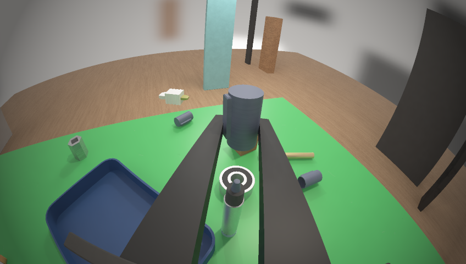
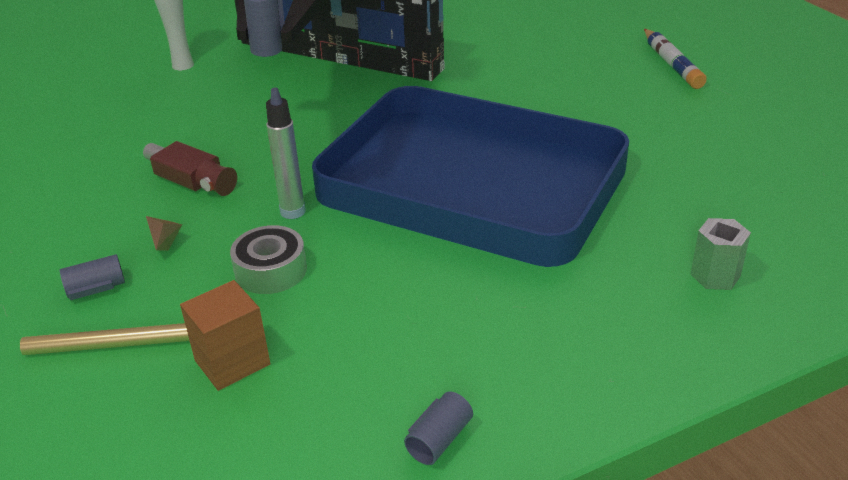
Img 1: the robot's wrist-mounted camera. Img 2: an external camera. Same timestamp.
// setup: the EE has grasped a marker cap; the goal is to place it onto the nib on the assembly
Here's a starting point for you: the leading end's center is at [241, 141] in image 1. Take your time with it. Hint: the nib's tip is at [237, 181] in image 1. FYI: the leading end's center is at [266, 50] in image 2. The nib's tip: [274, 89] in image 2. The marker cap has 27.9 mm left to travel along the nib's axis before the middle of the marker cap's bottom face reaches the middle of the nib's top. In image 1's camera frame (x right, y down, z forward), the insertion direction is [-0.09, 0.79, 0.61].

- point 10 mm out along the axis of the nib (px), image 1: [238, 171]
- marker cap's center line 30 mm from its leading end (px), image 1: [245, 93]
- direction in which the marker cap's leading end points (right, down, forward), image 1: [-0.05, 0.79, 0.61]
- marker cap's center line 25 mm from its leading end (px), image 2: [261, 6]
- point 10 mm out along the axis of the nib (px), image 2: [272, 73]
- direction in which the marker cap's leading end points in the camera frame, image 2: [0.00, 0.79, 0.61]
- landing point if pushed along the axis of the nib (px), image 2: [273, 95]
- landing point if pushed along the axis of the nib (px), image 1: [236, 172]
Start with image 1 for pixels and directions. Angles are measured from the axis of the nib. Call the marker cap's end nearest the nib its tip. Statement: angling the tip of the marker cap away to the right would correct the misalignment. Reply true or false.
false
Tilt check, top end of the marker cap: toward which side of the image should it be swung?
Right
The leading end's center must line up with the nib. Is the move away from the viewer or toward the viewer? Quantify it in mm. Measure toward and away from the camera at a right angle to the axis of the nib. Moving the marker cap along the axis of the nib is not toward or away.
toward, 7.4 mm
